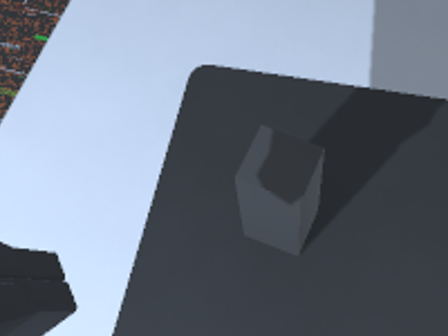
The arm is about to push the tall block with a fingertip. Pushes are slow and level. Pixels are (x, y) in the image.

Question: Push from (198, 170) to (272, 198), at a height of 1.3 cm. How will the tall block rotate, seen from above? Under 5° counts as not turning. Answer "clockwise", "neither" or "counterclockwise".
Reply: clockwise
